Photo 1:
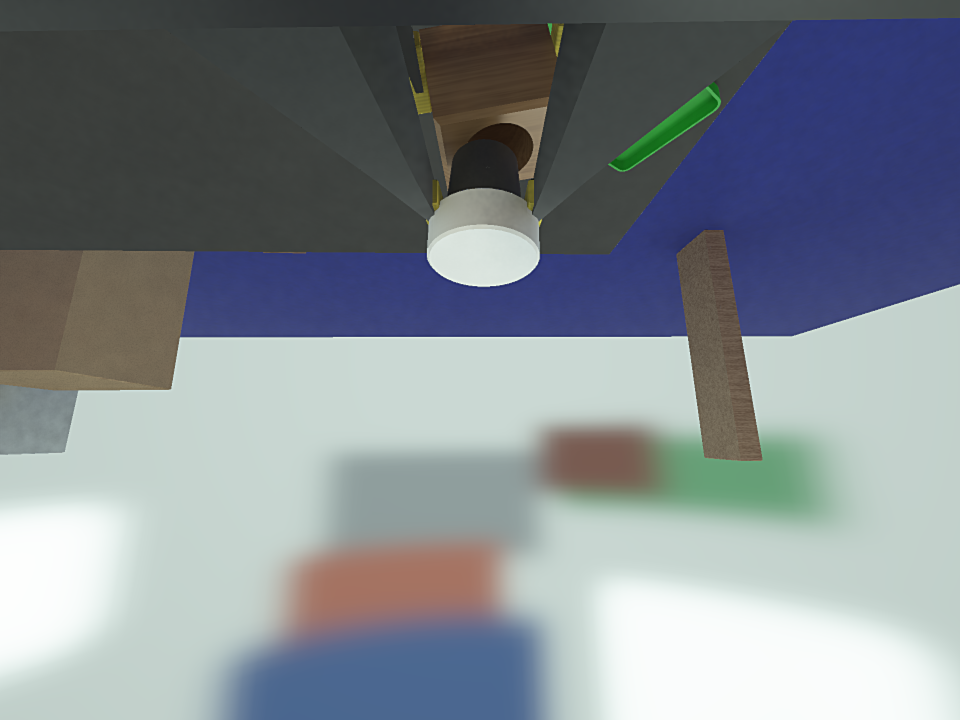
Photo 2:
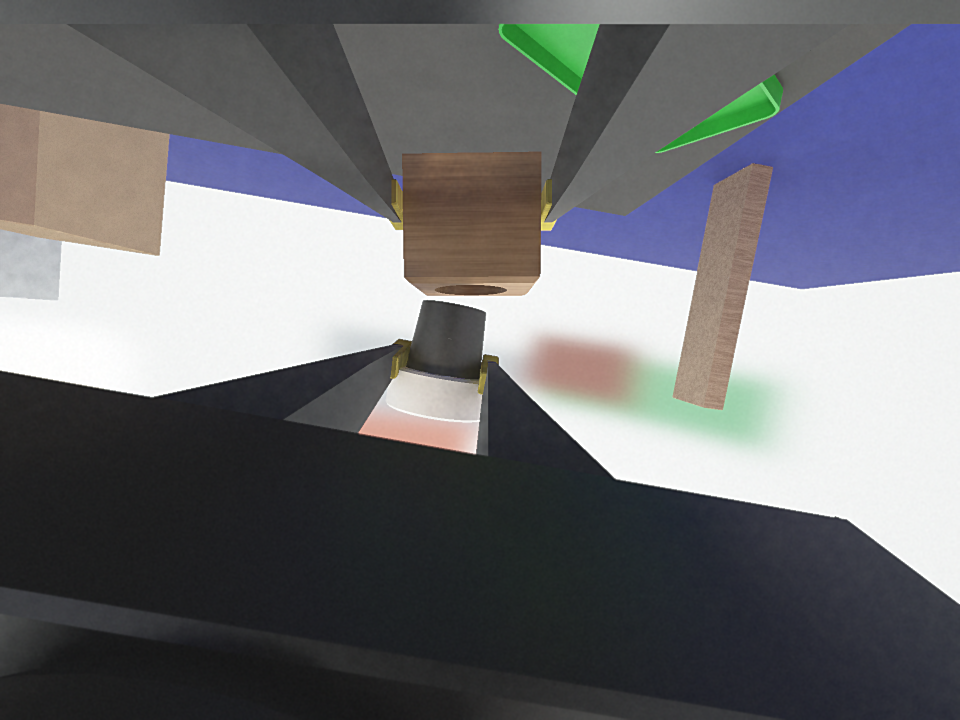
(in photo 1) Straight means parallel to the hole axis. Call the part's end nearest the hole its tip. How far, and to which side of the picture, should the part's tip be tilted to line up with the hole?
10° to the left
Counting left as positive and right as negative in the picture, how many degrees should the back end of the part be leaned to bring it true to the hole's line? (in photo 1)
-10°
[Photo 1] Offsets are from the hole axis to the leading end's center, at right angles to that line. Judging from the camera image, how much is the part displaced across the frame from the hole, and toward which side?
6.7 mm toward the left
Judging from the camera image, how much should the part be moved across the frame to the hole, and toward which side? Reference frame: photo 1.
6.7 mm toward the right
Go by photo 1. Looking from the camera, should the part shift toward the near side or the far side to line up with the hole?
Far side
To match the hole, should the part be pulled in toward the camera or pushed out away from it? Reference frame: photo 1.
Pushed out
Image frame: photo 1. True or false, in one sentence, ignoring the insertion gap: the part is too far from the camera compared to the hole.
False, it is not too far from the camera.
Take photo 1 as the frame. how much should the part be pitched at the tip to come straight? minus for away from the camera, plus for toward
+3°
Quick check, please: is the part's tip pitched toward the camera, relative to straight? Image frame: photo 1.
No
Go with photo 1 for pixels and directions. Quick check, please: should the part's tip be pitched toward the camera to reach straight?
Yes
